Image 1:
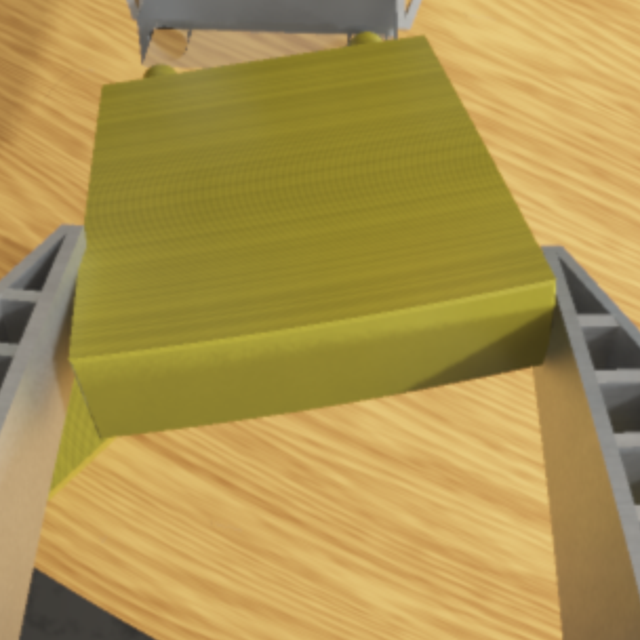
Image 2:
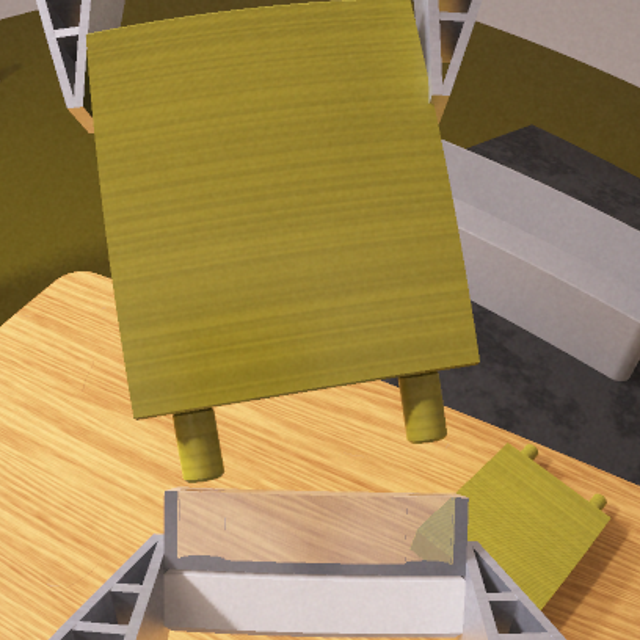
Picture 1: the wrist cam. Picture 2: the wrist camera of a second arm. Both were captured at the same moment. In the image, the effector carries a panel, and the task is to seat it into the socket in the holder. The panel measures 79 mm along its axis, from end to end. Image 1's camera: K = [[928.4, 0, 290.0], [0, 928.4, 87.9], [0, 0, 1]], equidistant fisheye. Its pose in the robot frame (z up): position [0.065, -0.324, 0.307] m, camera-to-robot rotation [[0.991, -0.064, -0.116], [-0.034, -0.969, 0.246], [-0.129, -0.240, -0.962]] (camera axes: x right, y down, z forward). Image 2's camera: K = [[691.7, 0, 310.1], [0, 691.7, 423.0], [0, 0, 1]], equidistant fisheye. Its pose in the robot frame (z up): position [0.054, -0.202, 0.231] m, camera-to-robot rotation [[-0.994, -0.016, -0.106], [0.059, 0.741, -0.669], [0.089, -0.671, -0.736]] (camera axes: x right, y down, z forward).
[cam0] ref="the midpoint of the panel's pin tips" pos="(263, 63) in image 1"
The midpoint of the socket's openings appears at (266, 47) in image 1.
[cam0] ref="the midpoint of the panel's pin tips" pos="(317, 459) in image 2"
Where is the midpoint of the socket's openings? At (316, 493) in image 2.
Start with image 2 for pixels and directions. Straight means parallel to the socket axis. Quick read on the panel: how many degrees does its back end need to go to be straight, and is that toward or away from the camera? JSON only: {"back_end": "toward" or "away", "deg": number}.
{"back_end": "away", "deg": 7.3}

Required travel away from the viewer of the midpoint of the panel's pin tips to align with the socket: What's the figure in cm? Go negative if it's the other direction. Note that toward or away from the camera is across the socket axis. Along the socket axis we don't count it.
0.0

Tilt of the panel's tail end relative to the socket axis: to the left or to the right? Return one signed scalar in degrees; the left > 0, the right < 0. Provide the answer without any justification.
10.2

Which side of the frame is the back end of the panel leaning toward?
Left

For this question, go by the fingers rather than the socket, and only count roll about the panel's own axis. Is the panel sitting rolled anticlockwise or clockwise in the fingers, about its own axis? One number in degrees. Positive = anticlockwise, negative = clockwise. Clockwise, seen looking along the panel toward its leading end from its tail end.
7.9

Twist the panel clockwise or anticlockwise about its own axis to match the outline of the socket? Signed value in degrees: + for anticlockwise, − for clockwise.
-6.3

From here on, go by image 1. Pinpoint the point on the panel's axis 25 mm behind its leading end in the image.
(276, 132)

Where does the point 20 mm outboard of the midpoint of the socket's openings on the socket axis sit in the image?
(256, 109)

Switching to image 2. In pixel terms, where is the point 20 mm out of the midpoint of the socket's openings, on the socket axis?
(319, 375)

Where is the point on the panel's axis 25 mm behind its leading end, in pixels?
(294, 313)

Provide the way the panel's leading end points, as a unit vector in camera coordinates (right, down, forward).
[0.16, 0.98, 0.09]

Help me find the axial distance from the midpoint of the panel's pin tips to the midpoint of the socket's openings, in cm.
0.6

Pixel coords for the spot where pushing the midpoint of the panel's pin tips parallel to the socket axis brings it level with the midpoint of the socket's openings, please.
(317, 493)

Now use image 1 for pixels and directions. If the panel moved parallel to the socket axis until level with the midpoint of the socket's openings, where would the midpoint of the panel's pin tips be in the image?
(265, 46)
